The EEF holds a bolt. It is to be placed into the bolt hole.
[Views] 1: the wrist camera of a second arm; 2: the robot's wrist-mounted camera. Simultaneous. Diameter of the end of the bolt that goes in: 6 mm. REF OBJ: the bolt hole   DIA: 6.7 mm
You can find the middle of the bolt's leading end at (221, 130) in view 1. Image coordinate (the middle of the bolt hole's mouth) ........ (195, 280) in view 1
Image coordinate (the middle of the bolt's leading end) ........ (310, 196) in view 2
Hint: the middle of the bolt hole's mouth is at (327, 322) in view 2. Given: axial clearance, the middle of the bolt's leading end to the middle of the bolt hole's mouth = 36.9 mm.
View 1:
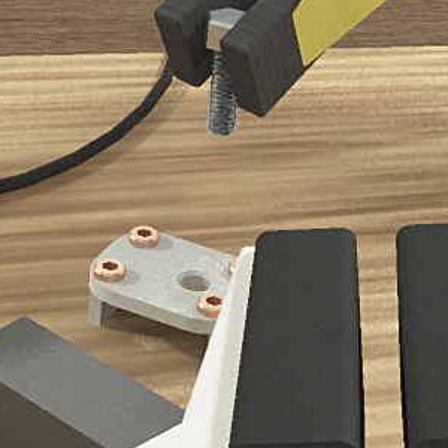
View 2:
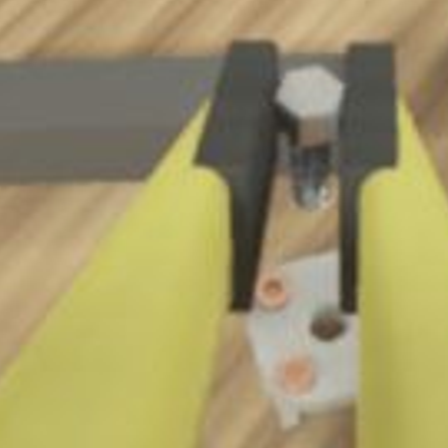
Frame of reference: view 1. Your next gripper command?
Move the bolt 1.6 mm to the left and 1.2 mm further from the camera. Then push it straight in.

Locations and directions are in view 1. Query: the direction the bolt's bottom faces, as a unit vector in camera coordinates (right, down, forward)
[-0.10, 0.85, 0.52]

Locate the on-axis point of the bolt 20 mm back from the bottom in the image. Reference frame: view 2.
(310, 110)

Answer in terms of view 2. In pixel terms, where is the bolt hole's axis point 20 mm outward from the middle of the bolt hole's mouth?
(325, 258)

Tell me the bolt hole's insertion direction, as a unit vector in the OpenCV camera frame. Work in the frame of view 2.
[-0.02, 0.67, 0.75]

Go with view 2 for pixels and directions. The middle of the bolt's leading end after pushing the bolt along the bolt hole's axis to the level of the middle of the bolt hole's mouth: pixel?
(315, 322)

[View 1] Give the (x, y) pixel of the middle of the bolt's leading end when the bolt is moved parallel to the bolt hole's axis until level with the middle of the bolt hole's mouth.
(202, 284)
